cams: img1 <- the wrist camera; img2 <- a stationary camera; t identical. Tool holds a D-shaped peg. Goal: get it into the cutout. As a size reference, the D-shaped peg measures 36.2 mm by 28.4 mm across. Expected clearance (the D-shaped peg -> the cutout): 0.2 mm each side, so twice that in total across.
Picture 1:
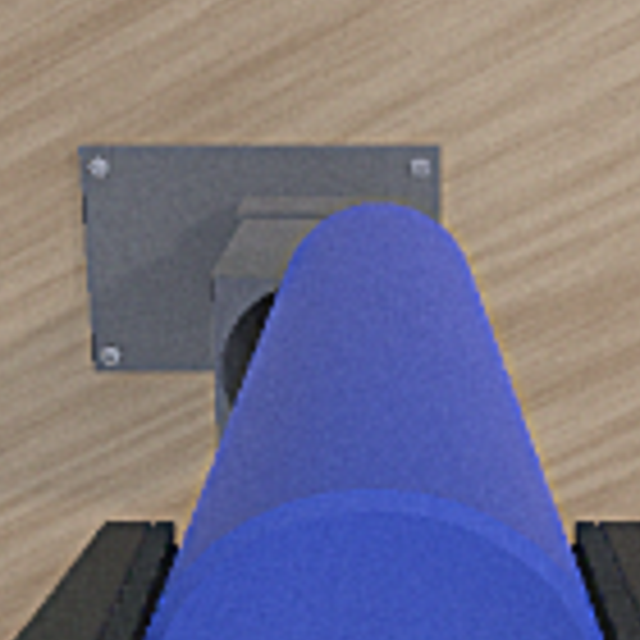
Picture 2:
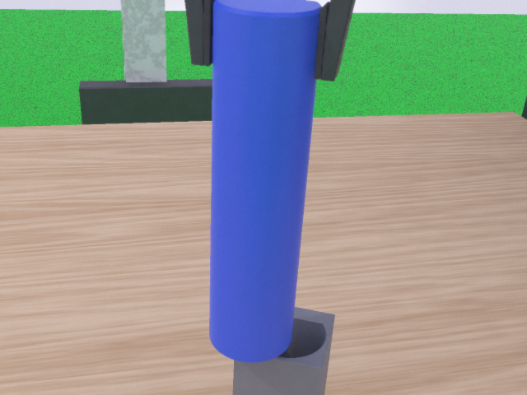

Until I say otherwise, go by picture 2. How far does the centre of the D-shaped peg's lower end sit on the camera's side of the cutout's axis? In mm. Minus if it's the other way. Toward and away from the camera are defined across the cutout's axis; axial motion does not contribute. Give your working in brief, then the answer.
Picture 2: tip at [250, 335], cutout at [287, 331]
Picture 1: tip at [378, 296], cutout at [312, 372]
Let g be the gap along the axis, d the offset away from picture 2's camera, and s the offset to the right in picture 2
s ≈ -16.4 mm
In picture 2 it looks -3.5 mm out along the axis: 0.78 g + 0.63 d + 0.02 s = -3.5
In picture 1 it looks -16.2 mm out along the axis: 0.31 g + 0.89 d + 0.34 s = -16.2
Solving: g = 7.8 mm, d = -14.6 mm
Answer: +14.6
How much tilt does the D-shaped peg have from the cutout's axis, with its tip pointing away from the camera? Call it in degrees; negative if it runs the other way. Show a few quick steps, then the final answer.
If it were straight, the D-shaped peg would be seen about 50° from end-on
It's seen about 49° from end-on
Its back end leans 50 - 49 = 1° towards the camera, so its tip points away from the camera
Answer: +1
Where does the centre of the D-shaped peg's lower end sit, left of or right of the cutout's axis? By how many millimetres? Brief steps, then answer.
Tip at [250, 335], cutout at [287, 331]
Gap along the axis ≈ 8.0 mm
Pushed straight in, it lands at [249, 349]
Its miss has a component of 36.0 px left
Scale that way ≈ 2.2 px/mm
Offset = 36.0 / 2.2 = 16.4 mm
Answer: Left, 16.4 mm
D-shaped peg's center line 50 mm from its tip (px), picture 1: [377, 371]
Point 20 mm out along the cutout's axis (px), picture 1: [306, 404]
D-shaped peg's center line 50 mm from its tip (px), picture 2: [255, 239]
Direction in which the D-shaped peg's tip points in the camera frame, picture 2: [-0.05, 0.87, 0.48]
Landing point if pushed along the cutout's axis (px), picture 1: [378, 286]
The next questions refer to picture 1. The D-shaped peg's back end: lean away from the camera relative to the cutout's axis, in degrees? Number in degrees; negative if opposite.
-1
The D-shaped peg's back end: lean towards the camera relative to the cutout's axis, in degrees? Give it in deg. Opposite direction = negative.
+1
